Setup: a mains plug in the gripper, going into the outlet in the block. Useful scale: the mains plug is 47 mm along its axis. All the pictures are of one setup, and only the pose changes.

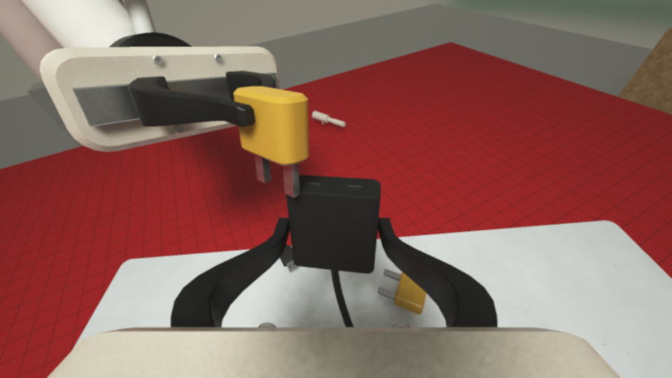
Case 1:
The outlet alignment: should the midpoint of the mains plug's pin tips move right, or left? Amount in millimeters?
right, 28.3 mm
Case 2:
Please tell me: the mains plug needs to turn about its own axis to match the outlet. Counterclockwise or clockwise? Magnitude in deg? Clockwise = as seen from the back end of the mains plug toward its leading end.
counterclockwise, 30.8°
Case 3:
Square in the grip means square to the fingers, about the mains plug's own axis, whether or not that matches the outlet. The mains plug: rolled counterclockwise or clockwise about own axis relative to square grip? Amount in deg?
counterclockwise, 4.3°
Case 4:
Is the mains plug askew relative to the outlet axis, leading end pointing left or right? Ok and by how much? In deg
left, 1.9°
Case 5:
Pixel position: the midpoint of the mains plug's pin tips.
(277, 187)
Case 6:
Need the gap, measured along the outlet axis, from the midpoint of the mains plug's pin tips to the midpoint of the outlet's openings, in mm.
0.6 mm

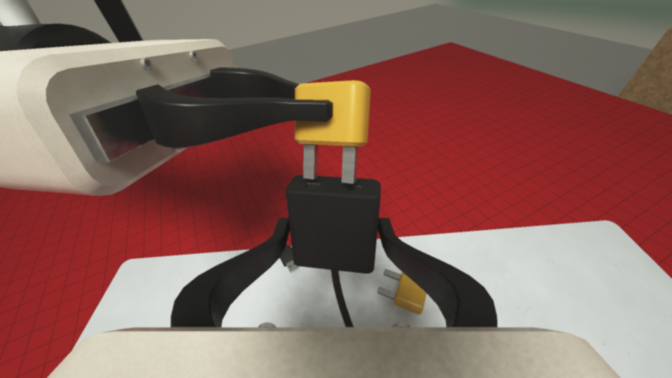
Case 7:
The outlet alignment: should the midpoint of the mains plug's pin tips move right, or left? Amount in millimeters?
right, 2.0 mm
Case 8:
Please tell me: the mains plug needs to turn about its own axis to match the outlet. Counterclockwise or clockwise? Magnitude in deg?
counterclockwise, 16.2°
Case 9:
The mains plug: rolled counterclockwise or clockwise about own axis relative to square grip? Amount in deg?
clockwise, 16.2°
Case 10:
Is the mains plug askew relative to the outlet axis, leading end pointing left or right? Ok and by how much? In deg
left, 2.9°
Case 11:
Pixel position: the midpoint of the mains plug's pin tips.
(329, 181)
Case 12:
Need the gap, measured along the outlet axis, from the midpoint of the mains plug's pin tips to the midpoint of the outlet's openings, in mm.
3.1 mm

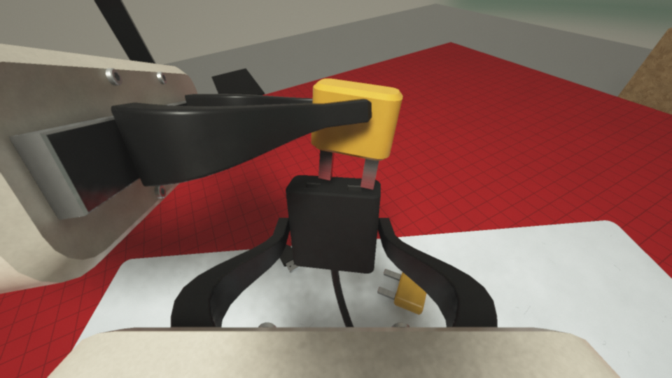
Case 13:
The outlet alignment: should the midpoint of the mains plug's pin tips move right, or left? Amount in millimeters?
left, 6.6 mm
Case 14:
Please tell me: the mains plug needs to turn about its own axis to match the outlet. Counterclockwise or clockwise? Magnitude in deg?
counterclockwise, 6.0°
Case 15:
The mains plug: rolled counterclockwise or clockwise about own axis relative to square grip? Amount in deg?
clockwise, 24.3°
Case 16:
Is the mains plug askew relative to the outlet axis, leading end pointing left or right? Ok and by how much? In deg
left, 5.4°
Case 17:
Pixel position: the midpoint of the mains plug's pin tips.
(345, 182)
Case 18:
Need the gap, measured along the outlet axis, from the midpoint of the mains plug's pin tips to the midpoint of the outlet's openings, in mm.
3.1 mm

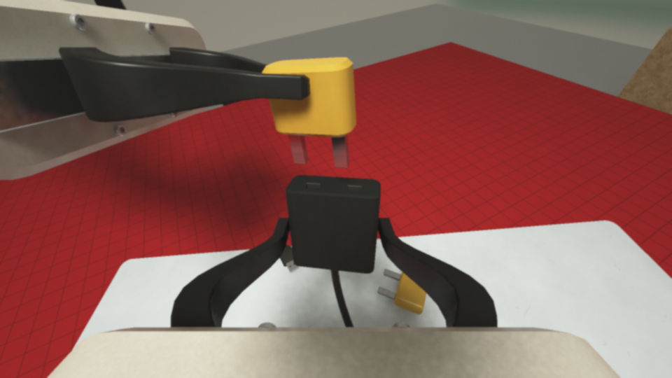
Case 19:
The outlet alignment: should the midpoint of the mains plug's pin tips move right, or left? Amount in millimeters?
right, 5.6 mm
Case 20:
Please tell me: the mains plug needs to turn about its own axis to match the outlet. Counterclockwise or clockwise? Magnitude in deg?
counterclockwise, 10.9°
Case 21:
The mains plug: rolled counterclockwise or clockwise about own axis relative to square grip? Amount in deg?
clockwise, 12.6°
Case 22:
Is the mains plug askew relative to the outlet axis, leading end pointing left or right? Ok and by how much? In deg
right, 5.7°
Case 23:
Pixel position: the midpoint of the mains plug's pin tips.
(321, 164)
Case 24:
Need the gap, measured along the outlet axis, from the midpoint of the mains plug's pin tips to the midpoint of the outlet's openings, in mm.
12.2 mm

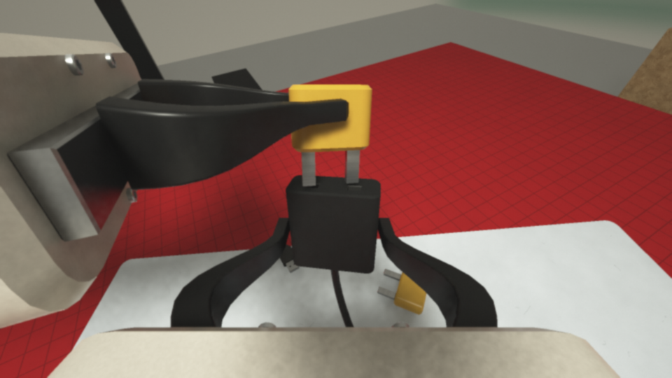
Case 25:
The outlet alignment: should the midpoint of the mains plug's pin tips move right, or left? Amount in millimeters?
right, 1.3 mm
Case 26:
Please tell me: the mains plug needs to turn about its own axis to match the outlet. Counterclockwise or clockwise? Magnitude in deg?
clockwise, 20.1°
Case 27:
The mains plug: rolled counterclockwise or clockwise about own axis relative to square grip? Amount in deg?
clockwise, 13.5°
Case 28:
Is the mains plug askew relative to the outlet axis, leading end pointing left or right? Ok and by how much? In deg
left, 0.8°
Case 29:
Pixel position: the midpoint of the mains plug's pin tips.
(330, 183)
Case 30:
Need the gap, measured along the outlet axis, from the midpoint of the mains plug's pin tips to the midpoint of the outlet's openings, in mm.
2.6 mm

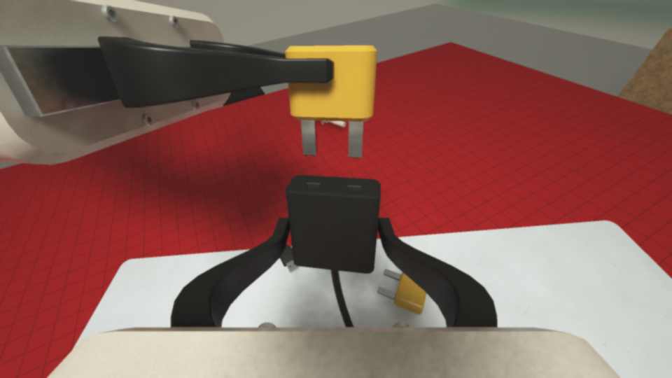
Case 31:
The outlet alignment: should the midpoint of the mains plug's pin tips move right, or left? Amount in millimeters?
0.0 mm
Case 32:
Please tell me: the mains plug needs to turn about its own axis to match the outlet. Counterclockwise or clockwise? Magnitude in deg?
0.0°
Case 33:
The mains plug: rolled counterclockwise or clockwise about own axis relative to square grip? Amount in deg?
0.0°
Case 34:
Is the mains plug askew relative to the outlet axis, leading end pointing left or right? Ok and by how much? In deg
0.0°
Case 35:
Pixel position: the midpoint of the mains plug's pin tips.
(332, 155)
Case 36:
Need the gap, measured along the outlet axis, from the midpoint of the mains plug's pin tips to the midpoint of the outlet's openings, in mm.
17.2 mm

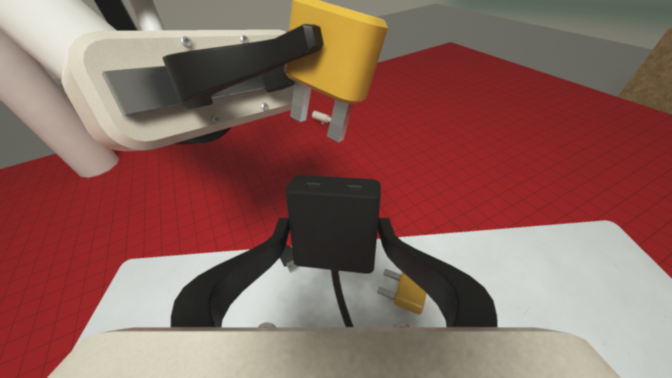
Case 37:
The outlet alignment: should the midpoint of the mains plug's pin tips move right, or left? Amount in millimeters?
right, 7.7 mm
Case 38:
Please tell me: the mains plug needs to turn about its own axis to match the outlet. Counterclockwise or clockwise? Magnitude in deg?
counterclockwise, 25.9°
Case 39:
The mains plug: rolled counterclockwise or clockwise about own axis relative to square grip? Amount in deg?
counterclockwise, 3.2°
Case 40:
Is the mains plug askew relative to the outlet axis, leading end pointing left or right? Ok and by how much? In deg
left, 13.3°
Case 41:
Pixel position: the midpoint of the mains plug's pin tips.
(315, 128)
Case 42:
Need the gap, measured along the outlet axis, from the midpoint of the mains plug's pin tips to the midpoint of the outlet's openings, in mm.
30.9 mm

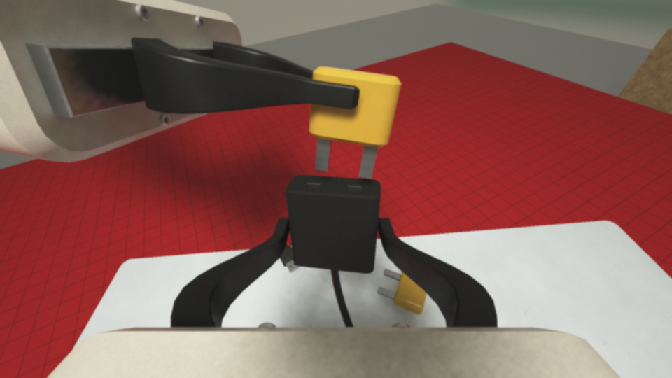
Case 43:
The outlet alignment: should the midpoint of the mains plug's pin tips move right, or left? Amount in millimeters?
left, 5.2 mm
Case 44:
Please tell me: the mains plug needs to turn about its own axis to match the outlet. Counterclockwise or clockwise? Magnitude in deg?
0.0°
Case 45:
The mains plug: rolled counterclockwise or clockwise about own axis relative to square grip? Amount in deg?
0.0°
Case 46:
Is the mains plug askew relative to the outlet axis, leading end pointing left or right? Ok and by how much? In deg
left, 7.0°
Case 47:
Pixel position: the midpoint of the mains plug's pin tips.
(343, 173)
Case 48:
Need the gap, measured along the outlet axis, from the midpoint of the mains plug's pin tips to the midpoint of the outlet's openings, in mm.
7.9 mm
